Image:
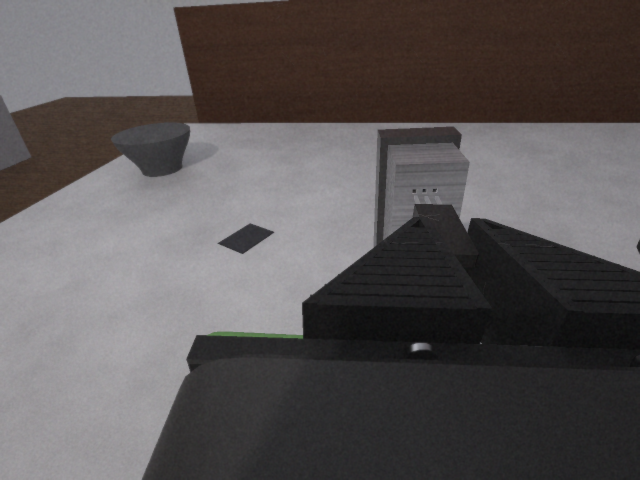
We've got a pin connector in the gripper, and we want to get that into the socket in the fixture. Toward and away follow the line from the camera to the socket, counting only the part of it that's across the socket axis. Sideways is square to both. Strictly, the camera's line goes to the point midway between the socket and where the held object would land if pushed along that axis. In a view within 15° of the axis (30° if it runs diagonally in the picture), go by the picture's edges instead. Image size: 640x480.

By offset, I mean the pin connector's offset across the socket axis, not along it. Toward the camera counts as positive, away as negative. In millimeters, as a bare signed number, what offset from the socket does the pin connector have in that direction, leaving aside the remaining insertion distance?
0.7
